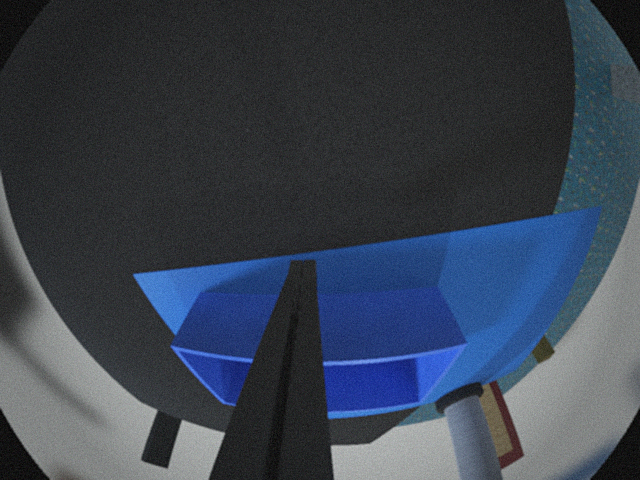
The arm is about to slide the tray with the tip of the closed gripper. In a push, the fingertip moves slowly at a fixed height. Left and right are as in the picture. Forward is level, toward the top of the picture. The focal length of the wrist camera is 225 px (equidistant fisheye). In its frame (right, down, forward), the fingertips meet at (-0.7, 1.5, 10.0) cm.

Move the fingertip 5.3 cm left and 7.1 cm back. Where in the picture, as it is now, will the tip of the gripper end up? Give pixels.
(233, 350)

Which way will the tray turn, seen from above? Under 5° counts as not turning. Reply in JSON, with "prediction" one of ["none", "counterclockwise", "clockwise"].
{"prediction": "counterclockwise"}
